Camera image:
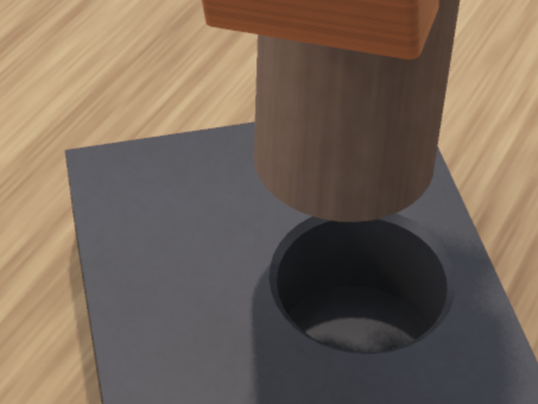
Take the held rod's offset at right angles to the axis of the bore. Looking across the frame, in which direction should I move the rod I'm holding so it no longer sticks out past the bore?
To the right.
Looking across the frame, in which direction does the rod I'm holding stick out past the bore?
To the left.
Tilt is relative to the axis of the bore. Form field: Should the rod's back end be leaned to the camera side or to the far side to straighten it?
The back end should be leaned 3° to the camera side.
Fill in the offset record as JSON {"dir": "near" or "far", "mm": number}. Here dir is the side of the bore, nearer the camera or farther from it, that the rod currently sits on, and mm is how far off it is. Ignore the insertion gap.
{"dir": "far", "mm": 2.2}
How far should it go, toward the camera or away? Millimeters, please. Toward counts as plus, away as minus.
+2.2 mm
